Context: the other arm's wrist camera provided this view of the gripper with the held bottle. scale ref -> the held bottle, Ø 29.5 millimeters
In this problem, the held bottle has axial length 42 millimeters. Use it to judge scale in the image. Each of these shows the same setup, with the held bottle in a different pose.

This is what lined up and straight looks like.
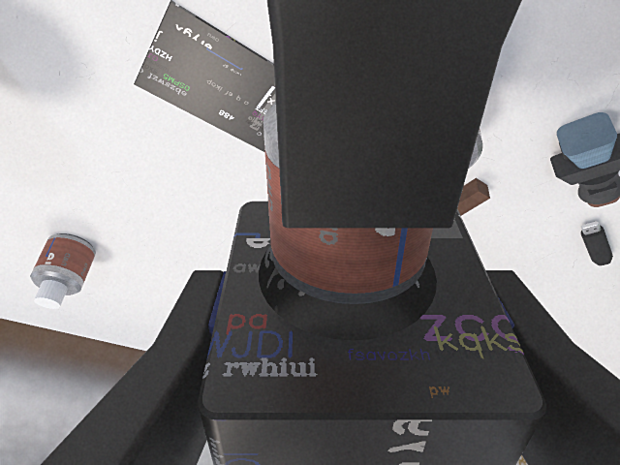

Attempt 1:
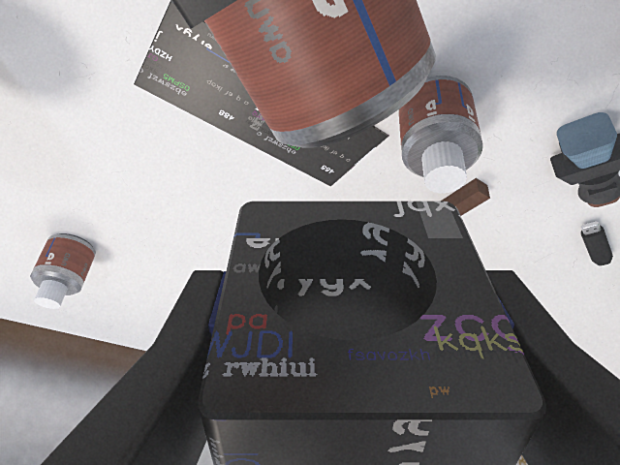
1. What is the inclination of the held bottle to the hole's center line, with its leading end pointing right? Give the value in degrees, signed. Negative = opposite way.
28
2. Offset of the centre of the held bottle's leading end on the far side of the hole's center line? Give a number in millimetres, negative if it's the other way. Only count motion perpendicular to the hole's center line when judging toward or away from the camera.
7
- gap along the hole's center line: 32 mm

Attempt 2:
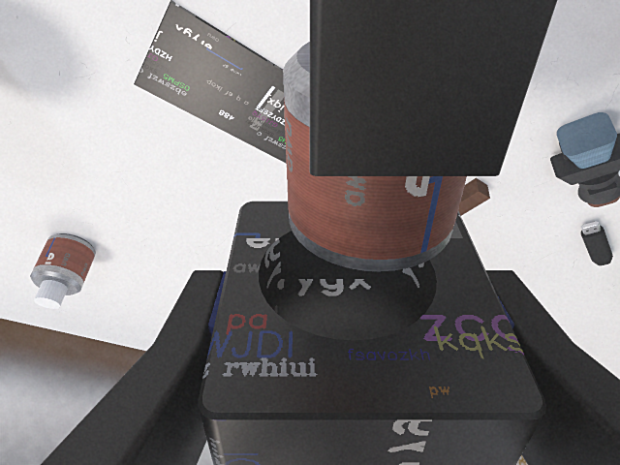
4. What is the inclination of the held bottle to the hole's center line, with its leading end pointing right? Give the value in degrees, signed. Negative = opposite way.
0
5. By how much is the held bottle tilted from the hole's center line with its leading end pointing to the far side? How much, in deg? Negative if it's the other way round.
2
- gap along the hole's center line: 12 mm

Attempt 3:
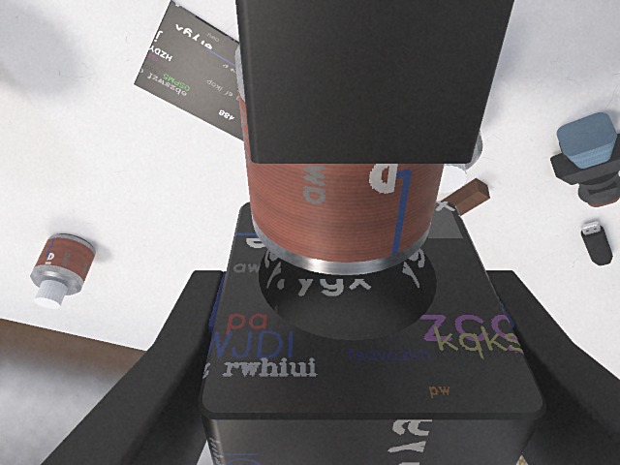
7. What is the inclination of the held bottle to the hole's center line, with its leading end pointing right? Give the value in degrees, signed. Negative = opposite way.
0
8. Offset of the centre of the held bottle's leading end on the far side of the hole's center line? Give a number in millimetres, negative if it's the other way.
-5
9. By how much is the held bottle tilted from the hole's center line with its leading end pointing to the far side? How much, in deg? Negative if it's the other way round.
3
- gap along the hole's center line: 16 mm

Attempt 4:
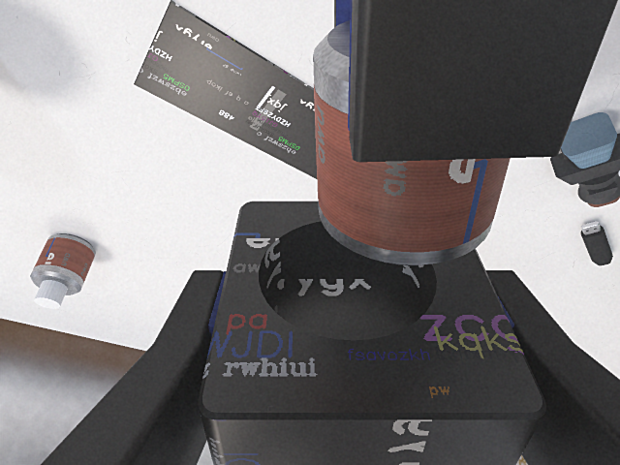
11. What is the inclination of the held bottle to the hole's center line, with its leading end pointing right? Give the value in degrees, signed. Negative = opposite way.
2
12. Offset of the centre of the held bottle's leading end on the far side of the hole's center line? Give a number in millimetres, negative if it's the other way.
-1
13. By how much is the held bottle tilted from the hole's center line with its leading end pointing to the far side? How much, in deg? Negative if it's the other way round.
3
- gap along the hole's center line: 15 mm

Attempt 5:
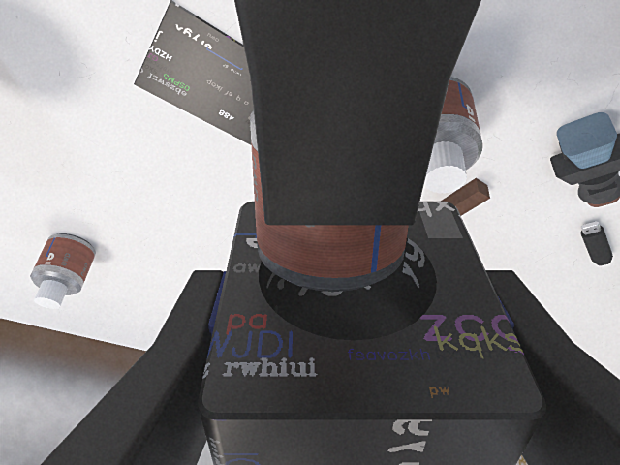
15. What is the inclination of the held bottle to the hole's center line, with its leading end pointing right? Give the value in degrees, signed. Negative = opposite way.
0
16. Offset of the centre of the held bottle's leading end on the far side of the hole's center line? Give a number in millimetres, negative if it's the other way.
3
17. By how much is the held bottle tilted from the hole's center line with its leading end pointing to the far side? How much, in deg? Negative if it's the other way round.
-7
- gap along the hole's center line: 2 mm
